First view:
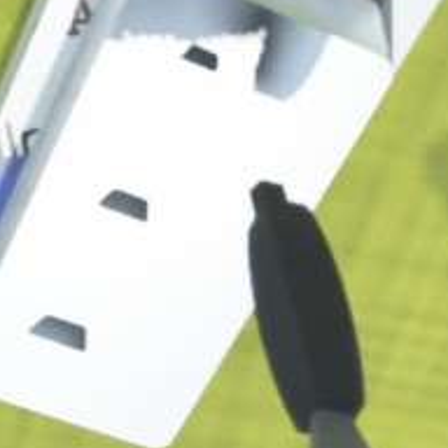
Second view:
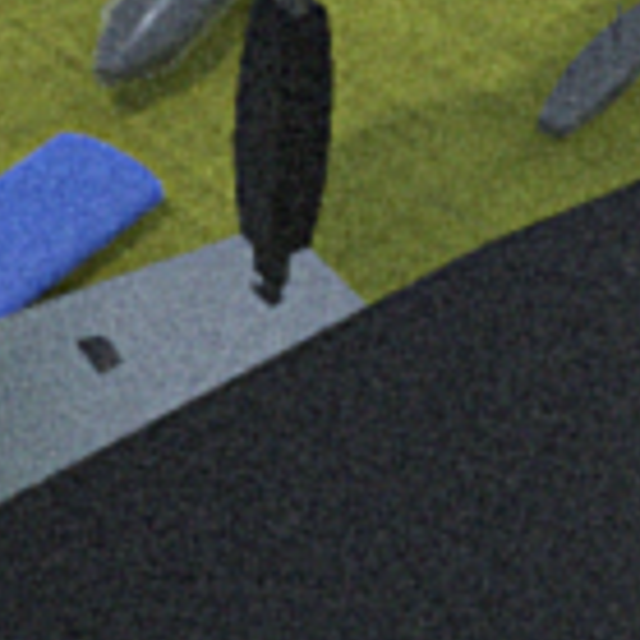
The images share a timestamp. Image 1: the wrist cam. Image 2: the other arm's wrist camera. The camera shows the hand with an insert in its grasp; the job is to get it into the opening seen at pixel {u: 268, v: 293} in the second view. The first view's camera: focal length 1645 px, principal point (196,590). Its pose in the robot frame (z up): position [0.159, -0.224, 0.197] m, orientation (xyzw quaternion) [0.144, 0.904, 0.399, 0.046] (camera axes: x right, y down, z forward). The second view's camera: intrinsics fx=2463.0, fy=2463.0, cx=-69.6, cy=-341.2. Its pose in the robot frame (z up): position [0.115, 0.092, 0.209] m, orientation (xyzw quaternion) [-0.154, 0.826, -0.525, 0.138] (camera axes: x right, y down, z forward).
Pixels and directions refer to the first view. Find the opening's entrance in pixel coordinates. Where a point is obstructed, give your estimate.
(201,57)

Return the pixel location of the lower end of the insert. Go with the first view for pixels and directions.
(268,187)

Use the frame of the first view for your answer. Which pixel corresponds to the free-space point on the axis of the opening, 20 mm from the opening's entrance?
(208,153)

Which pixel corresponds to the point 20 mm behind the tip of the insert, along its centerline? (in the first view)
(299,301)

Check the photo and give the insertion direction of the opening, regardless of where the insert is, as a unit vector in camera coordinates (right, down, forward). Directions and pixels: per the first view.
[-0.03, -0.73, 0.68]

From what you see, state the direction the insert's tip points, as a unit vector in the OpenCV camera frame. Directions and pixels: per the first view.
[-0.14, -0.76, 0.63]

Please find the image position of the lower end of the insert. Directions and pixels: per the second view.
(272,279)

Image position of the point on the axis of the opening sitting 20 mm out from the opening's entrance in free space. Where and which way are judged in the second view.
(266,149)

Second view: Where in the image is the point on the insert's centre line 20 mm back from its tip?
(281,139)

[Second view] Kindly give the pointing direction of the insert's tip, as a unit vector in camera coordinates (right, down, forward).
[0.02, 0.86, 0.51]

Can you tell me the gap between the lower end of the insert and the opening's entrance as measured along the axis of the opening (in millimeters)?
12

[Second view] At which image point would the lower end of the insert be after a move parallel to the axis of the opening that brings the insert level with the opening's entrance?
(273,364)

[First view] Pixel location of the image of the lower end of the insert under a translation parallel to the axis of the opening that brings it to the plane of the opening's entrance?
(262,131)

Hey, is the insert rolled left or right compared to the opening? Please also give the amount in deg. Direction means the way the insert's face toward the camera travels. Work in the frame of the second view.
5° right

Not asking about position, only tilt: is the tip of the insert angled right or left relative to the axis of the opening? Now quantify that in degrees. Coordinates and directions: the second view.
3° left

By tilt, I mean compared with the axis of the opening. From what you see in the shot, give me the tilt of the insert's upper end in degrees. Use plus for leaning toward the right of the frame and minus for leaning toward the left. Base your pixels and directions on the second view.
3°

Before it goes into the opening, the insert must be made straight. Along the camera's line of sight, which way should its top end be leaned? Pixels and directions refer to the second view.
Away from the camera

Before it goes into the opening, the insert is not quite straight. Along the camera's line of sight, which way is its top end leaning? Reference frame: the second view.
Toward the camera

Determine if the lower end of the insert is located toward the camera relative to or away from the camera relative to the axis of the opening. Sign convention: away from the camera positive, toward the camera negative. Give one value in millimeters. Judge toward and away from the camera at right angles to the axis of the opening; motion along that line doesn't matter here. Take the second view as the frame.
-12

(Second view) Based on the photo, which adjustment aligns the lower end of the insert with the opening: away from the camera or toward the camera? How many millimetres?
12 mm away
